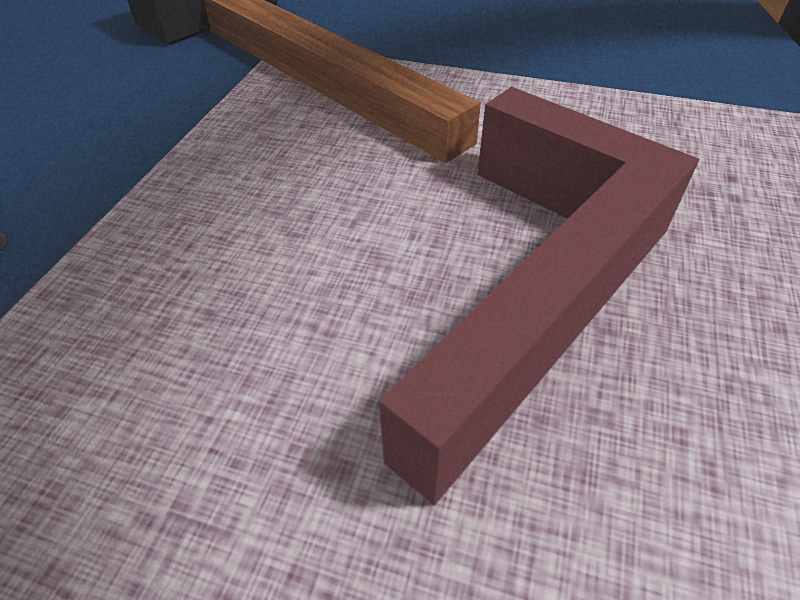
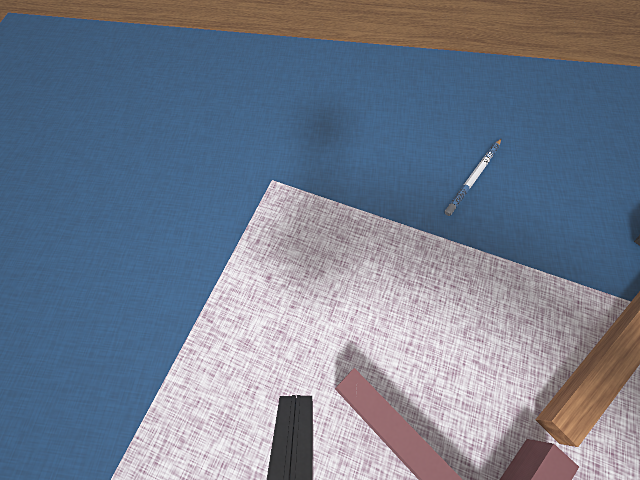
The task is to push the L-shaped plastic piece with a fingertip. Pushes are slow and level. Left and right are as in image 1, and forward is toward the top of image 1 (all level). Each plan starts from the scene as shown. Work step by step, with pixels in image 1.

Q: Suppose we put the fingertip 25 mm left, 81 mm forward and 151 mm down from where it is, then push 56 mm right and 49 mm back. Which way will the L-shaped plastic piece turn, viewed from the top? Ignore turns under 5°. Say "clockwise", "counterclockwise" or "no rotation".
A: Center of mass: (557, 248)
Path: (397, 309) to (602, 445)
Looking along the push, its line passes 56 mm right of the center of mass.
Pushing on the right turns it counterclockwise.
Answer: counterclockwise

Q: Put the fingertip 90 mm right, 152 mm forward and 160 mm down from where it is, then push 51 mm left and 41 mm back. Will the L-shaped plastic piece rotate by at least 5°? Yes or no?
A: Center of mass: (557, 248)
Path: (670, 191) to (568, 261)
Looking along the push, its line passes 1 mm left of the center of mass.
That leaves almost no lever to turn it.
Answer: No

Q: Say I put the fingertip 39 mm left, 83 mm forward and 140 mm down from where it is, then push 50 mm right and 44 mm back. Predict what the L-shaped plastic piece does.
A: Center of mass: (557, 248)
Path: (353, 280) to (534, 400)
Looking along the push, its line passes 63 mm right of the center of mass.
Pushing on the right turns it counterclockwise.
Answer: It slides, and turns counterclockwise by about 25° (seen from above).
